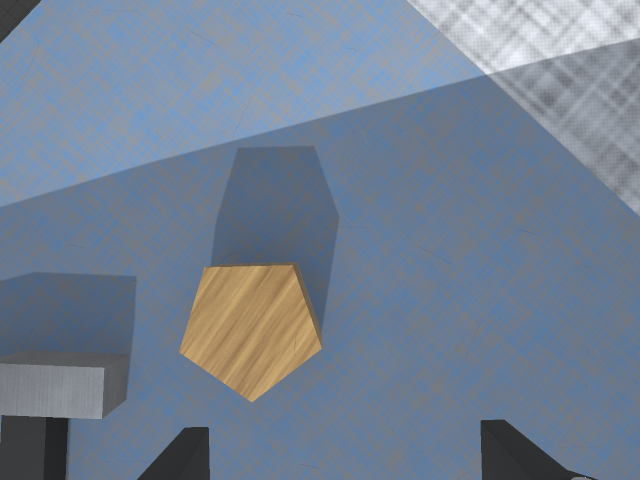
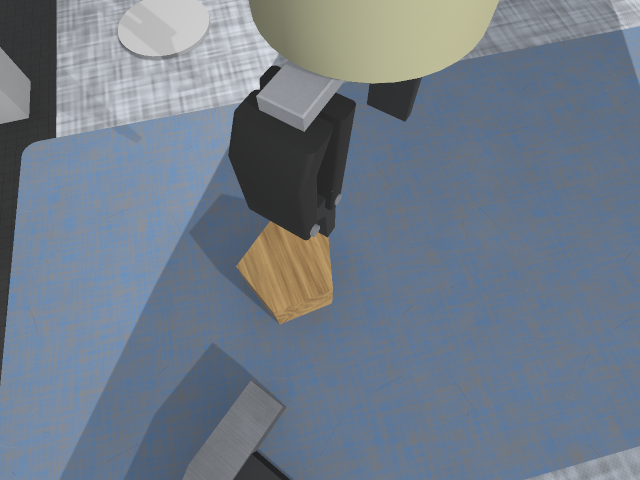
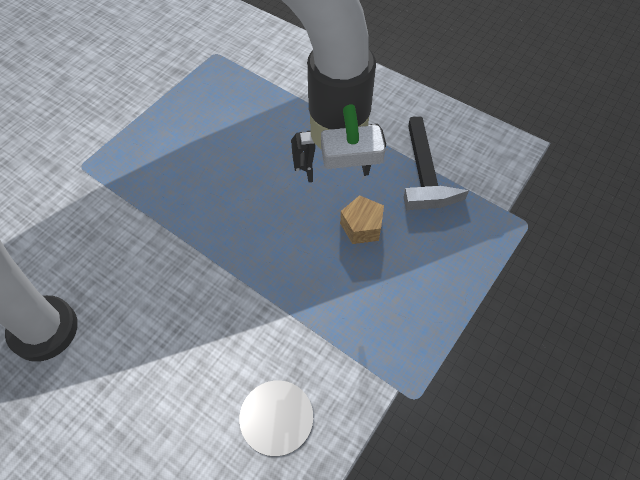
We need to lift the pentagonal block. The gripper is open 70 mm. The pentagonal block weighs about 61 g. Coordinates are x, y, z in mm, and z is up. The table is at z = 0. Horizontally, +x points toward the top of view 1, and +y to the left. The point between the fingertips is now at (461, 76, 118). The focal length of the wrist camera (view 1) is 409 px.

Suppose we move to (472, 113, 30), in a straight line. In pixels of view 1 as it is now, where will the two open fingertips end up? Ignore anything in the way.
(183, 343) and (330, 339)

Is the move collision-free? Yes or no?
No

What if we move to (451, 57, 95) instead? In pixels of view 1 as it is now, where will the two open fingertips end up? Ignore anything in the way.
(290, 462) and (513, 456)

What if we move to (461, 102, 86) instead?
(161, 417) and (368, 412)

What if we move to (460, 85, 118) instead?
(177, 473) and (449, 466)

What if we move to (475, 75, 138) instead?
(192, 457) and (527, 449)

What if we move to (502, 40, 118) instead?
(352, 312) and (623, 305)
